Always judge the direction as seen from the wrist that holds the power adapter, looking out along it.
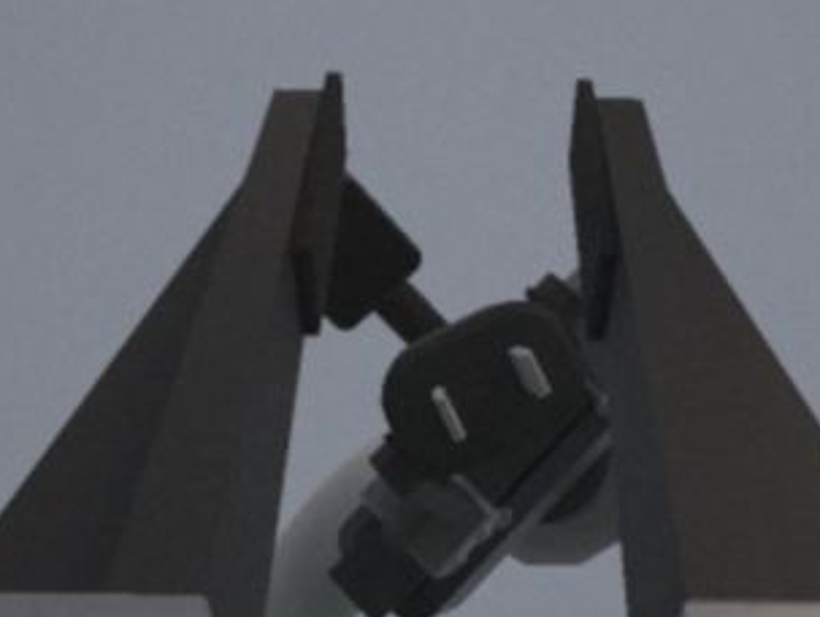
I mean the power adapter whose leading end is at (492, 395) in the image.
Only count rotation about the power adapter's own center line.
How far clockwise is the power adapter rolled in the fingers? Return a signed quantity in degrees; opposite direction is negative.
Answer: -19
